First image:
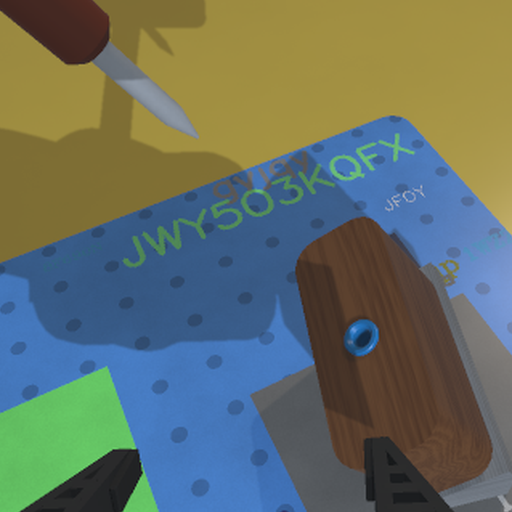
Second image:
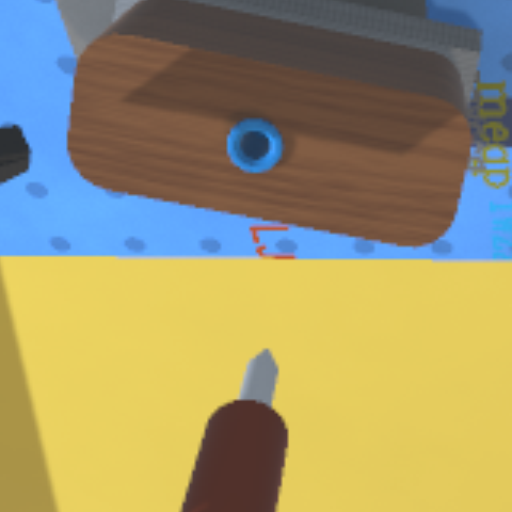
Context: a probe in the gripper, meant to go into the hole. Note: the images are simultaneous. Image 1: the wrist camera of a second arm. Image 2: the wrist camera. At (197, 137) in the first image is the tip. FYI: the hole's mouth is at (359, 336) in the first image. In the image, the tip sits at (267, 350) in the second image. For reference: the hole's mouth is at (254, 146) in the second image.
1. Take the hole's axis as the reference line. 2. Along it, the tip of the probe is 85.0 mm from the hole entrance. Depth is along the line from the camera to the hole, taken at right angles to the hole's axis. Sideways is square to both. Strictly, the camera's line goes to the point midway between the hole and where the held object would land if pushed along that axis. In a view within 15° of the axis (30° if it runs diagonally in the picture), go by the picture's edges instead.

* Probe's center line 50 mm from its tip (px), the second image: (230, 507)
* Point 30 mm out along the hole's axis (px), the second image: (238, 187)
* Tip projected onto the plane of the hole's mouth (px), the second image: (304, 193)
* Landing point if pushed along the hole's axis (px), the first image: (373, 293)
